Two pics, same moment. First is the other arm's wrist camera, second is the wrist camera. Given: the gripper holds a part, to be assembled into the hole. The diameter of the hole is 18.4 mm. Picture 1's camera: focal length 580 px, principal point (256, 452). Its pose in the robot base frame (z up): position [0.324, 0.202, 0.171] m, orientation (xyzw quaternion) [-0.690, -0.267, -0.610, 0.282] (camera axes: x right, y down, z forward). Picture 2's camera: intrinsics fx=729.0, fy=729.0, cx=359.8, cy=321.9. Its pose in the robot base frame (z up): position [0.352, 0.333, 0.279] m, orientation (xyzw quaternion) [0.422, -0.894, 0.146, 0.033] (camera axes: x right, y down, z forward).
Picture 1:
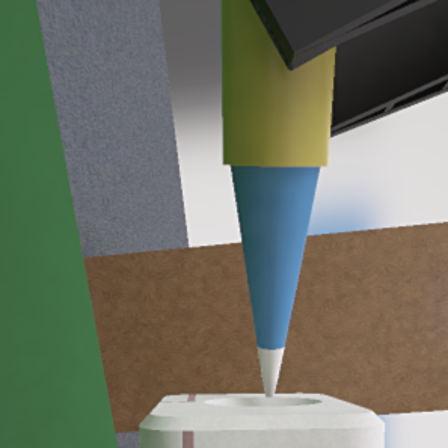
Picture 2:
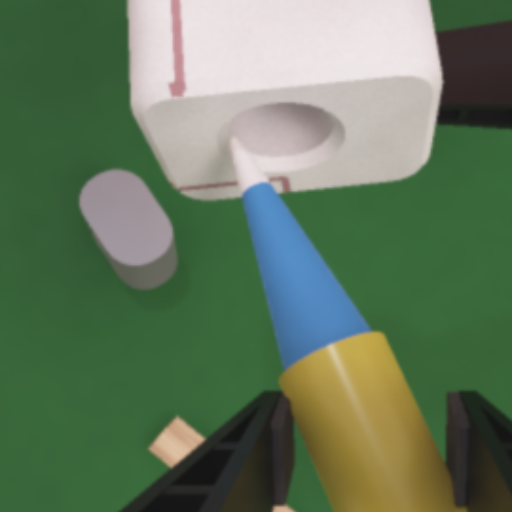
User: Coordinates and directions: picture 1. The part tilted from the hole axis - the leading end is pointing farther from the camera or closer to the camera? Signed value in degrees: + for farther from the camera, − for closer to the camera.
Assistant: 17
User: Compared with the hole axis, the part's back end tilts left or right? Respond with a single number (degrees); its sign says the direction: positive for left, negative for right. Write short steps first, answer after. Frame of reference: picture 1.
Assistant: Leading end at (269, 395)
50 mm back along its center line: (276, 112)
If it were straight, that would be at (269, 131)
The difference has a component of 6.4 px right
At about 5.65 px/mm, that's 6.4 / 5.65 = 1.1 mm
Its back end leans asin(1.1 / 50) = 1° that way, so its leading end points left
Final answer: -1
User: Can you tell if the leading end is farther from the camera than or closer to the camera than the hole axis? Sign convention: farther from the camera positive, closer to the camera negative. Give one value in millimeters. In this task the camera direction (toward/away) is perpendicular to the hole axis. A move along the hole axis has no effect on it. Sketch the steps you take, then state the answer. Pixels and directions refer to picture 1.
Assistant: Picture 1: leading end at (269, 395), hole at (263, 401)
Picture 2: leading end at (234, 140), hole at (281, 140)
Let g be the gap along the axis, d the offset away from picture 1's camera, and s the offset to the right in picture 1
s ≈ 1.2 mm
In picture 1 it looks 1.1 mm out along the axis: 1.0 g + 0.08 d = 1.1
In picture 2 it looks -8.1 mm across the axis (right is positive): -1.0 d + 0.06 s = -8.1
Solving: g = 0.4 mm, d = 8.2 mm
Final answer: 8.2
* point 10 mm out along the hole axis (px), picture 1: (263, 347)
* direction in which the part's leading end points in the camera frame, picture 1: [-0.01, 0.89, 0.46]
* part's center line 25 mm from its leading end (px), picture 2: (290, 265)
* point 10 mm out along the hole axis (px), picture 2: (286, 191)
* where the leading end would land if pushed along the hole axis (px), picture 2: (233, 138)
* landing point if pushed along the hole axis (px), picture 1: (269, 398)
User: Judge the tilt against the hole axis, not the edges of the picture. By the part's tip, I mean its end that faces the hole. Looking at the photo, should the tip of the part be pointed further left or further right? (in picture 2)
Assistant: It should be pointed further right.
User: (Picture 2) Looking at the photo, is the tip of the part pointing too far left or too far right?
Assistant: It's pointing too far left.
